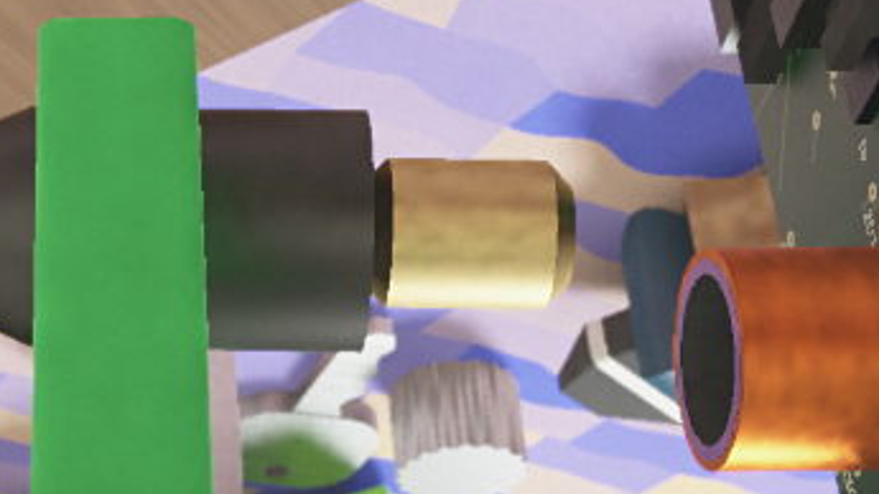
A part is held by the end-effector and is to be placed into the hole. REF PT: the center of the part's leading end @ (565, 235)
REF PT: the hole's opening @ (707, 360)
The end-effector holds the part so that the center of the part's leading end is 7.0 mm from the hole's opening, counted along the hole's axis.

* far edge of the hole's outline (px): (681, 357)
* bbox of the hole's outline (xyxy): [681, 274, 735, 446]
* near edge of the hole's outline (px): (735, 362)
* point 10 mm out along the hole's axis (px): (553, 361)
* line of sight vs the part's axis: 79°
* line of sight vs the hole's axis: 72°
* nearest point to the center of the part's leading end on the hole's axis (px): (599, 361)
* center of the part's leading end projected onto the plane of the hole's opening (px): (666, 234)
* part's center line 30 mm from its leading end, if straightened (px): (133, 240)
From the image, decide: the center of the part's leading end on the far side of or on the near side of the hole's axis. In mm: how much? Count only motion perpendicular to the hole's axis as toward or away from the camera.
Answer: far side, 8.7 mm
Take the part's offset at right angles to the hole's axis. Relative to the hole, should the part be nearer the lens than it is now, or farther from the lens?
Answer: Nearer
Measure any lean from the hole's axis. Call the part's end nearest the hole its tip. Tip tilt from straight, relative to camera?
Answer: 3° toward the camera.
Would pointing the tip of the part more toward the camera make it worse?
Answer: Yes
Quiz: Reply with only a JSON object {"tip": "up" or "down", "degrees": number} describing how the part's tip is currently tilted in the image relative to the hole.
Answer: {"tip": "down", "degrees": 2}
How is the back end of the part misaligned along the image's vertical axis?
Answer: Tilted up
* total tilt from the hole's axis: 3°
